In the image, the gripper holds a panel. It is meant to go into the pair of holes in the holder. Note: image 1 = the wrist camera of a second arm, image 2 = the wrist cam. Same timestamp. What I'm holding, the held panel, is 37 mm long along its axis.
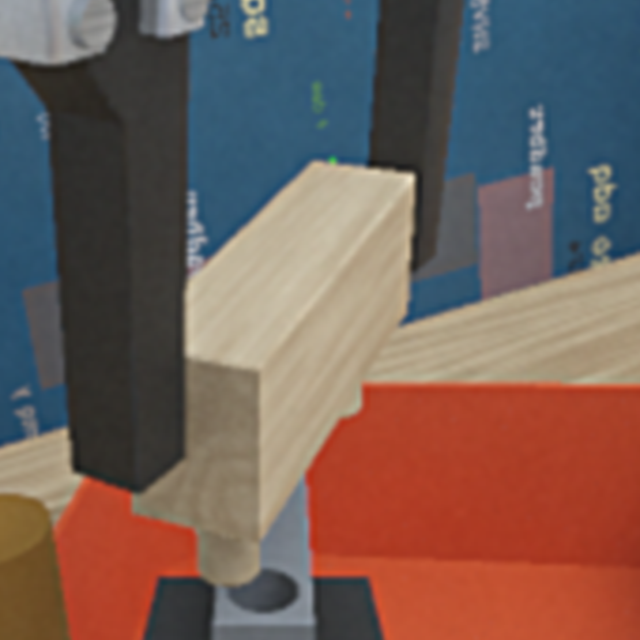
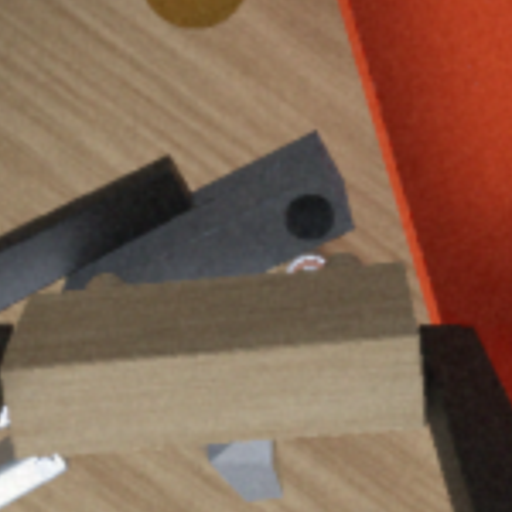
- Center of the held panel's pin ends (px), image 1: (287,479)
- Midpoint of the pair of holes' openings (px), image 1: (263,496)
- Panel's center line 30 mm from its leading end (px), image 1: (289,291)
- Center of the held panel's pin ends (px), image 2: (224,281)
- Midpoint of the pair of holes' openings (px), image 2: (204,269)
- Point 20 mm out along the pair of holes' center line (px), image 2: (200,324)
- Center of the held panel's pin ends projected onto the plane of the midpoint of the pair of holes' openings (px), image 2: (224,278)
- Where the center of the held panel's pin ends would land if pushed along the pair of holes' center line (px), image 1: (287,487)

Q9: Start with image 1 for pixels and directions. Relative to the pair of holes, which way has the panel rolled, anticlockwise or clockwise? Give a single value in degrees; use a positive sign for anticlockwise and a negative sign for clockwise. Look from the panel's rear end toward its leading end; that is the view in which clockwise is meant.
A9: -21.3

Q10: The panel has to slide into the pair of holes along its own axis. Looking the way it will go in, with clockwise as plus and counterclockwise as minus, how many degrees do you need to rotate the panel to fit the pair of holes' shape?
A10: -21.3°

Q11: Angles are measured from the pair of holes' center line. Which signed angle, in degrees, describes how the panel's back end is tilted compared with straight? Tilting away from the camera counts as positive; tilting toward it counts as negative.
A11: -2.5°

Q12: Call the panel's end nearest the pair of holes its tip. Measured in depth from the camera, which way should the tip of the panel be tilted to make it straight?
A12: Toward the camera

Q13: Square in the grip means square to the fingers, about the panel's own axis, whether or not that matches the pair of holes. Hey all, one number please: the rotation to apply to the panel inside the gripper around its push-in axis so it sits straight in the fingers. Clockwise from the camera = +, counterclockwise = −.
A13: 7.9°

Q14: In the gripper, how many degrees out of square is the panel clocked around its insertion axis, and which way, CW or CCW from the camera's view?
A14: 7.9° CCW

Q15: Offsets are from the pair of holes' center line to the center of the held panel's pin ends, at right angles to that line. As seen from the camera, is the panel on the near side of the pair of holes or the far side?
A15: far

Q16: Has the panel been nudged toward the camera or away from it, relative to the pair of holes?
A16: Away from it

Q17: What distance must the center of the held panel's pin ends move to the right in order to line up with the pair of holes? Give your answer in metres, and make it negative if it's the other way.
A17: -0.003

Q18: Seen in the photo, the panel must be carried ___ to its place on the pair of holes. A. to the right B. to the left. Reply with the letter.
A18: B

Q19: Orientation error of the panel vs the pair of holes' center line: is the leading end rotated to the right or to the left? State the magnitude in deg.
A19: Left, 0.1 deg

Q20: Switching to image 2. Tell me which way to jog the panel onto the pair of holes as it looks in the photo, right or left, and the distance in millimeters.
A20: Left, 4 millimeters

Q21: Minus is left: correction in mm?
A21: -4 mm
